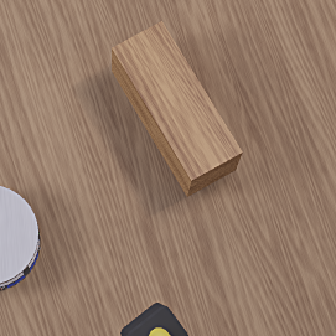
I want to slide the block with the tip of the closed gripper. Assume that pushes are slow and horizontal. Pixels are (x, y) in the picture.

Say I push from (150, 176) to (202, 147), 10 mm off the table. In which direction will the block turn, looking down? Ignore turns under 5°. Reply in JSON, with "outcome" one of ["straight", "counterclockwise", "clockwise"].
{"outcome": "counterclockwise"}
